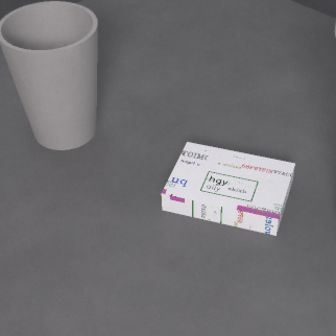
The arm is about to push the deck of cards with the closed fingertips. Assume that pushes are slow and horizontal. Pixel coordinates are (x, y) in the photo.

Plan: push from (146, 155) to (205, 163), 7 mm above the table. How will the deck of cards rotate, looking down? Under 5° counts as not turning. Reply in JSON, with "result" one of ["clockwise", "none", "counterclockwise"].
{"result": "clockwise"}
